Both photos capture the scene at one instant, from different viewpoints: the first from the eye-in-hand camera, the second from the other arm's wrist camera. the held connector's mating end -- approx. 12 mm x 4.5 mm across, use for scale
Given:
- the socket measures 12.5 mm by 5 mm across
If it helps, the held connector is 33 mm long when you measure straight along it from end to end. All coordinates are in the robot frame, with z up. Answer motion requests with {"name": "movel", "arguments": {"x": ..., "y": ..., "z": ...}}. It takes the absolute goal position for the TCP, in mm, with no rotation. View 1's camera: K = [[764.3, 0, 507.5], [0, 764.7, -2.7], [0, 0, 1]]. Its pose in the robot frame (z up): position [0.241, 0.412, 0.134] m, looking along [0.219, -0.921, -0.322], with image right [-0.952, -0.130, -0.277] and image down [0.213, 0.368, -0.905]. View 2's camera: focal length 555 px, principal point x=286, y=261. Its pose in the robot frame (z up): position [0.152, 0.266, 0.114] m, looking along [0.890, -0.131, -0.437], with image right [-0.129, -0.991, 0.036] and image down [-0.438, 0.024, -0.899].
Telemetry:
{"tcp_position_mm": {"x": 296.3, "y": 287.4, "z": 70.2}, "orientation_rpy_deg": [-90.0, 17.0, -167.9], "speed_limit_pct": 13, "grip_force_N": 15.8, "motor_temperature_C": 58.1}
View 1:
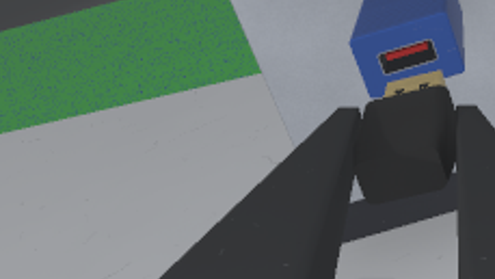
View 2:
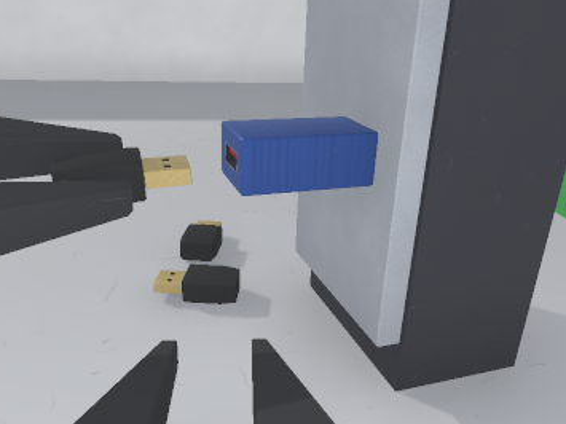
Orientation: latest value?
[-90.0, 17.0, -167.9]
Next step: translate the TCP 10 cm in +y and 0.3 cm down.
{"name": "movel", "arguments": {"x": 296.3, "y": 387.4, "z": 67.2}}
